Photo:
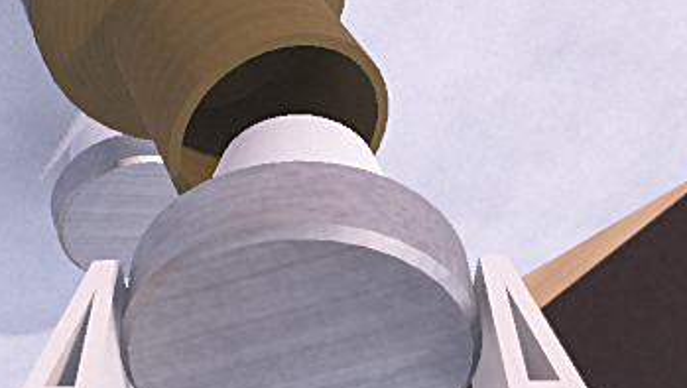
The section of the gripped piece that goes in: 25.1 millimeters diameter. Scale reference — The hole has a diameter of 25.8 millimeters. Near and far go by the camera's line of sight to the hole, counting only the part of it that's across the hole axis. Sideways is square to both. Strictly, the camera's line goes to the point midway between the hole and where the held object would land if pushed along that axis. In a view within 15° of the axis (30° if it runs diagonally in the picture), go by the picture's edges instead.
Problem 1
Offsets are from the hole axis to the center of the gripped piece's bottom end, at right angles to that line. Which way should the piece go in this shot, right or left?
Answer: It should go right.
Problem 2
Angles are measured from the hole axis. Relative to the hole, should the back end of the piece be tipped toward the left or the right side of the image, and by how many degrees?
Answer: Toward the right side, 18.9 degrees
